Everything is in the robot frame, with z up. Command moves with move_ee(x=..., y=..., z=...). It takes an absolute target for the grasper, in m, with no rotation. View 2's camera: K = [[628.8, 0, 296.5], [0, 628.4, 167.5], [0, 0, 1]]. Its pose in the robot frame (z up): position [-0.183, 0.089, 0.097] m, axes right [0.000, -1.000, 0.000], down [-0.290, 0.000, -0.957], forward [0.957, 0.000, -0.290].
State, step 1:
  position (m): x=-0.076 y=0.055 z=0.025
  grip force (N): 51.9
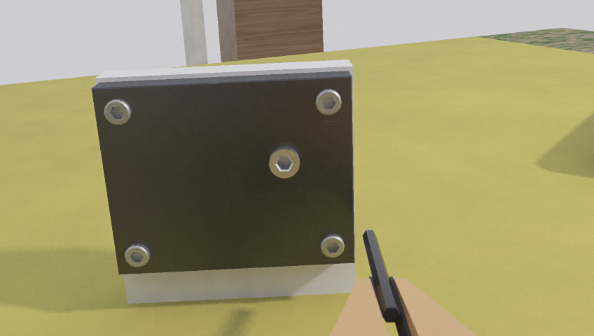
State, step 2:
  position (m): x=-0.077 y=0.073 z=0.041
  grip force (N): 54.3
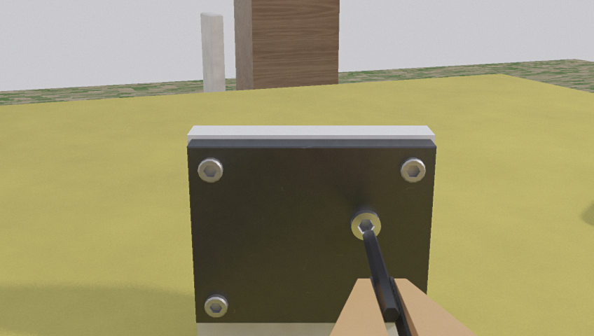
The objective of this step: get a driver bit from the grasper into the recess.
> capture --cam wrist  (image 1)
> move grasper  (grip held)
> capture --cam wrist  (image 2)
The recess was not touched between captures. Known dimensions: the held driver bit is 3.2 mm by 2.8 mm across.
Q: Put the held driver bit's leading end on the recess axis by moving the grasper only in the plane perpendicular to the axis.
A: move_ee(x=-0.077, y=0.073, z=0.041)

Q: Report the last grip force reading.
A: 54.3 N

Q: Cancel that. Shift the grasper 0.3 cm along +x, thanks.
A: move_ee(x=-0.074, y=0.073, z=0.041)
